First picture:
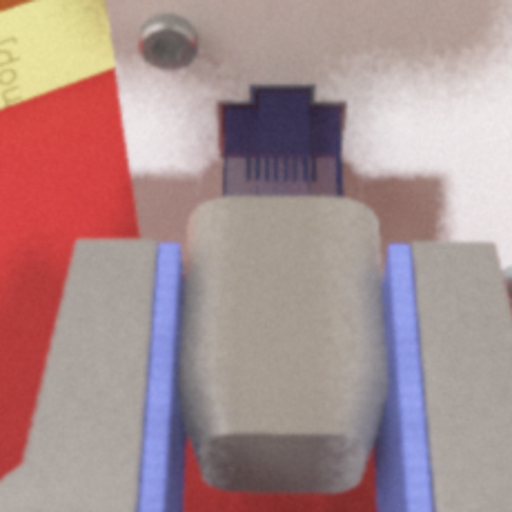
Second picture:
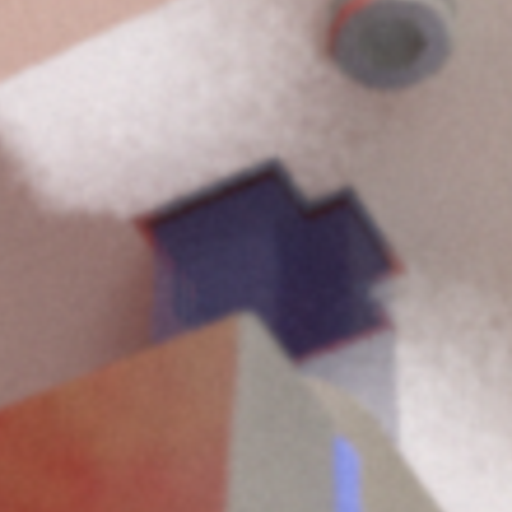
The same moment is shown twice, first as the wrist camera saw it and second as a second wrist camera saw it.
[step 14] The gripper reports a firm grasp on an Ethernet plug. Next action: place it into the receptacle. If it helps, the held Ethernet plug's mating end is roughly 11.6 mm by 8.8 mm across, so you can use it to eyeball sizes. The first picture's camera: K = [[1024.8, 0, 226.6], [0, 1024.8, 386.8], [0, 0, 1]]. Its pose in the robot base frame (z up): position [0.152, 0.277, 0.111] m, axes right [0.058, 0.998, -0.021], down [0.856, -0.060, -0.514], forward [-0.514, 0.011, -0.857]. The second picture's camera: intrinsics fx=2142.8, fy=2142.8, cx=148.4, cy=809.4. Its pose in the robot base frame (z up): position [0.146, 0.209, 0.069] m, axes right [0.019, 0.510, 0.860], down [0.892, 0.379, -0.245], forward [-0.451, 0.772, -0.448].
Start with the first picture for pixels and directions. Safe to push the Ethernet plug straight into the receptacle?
Yes. It's lined up and straight, so slide it straight in.
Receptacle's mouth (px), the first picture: (281, 130)
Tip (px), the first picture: (281, 130)
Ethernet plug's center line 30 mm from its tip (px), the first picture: (281, 374)
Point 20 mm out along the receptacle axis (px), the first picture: (281, 284)
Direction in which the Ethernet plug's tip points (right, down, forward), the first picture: [0.03, -0.86, 0.52]
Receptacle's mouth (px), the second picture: (266, 274)
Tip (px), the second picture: (270, 276)
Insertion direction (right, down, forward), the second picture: [0.02, -0.86, 0.51]
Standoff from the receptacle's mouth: 0.2 mm
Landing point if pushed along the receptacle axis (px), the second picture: (270, 273)
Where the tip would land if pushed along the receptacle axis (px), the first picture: (281, 128)
